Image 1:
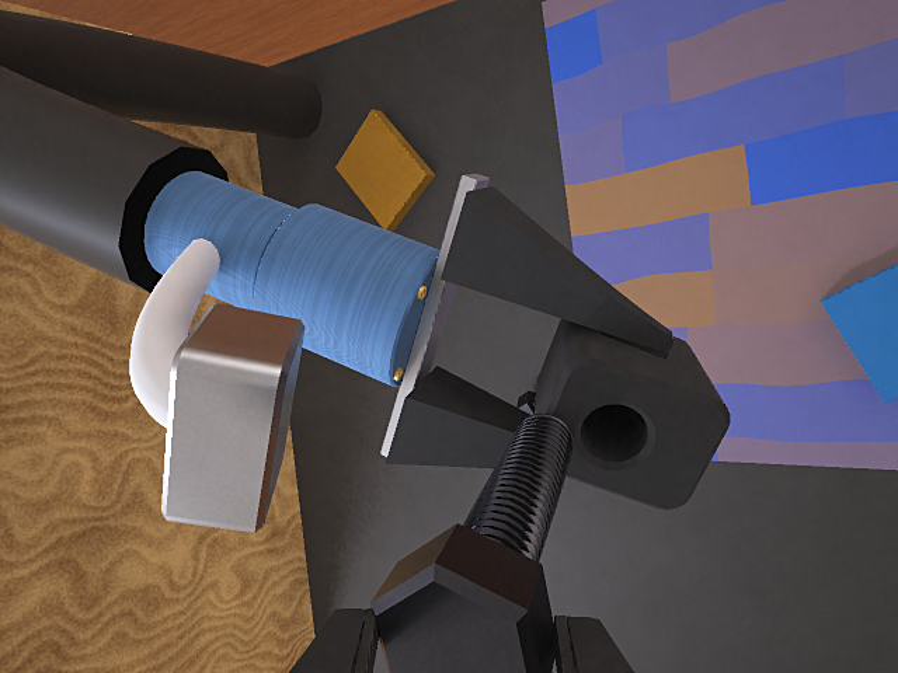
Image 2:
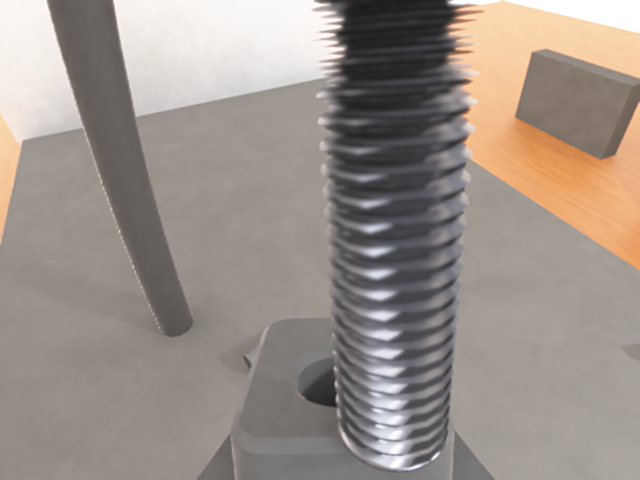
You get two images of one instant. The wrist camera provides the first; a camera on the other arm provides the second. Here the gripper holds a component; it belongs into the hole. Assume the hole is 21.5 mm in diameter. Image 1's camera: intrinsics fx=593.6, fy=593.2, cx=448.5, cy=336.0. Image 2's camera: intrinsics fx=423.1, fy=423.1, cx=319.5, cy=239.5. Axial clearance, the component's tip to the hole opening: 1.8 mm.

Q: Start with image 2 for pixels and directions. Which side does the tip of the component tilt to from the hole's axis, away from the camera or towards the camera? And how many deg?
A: Away, 10°

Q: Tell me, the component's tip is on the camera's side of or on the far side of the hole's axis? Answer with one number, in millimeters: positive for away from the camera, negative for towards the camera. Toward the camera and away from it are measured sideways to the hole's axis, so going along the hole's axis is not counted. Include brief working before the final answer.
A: Image 2: tip at (392, 426), hole at (342, 372)
Image 1: tip at (544, 440), hole at (614, 436)
Let g be the gap along the axis, d the offset away from image 2's camera, and s the offset to the right in image 2
s ≈ 9.9 mm
In image 2 it looks -9.5 mm out along the axis: 0.85 g + 0.53 d - 0.03 s = -9.5
In image 1 it looks -22.1 mm across the axis (right is positive): 0.82 d - 0.57 s = -22.1
Solving: g = 1.7 mm, d = -20.1 mm
Answer: -20.1

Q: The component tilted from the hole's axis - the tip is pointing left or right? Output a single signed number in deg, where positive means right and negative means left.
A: +1
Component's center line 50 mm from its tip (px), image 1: (509, 521)
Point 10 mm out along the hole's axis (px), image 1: (617, 452)
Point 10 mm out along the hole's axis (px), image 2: (341, 333)
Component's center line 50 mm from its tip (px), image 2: (394, 155)
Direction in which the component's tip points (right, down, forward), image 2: [0.07, 0.91, 0.42]
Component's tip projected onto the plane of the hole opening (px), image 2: (392, 434)
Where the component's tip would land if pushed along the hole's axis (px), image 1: (544, 437)
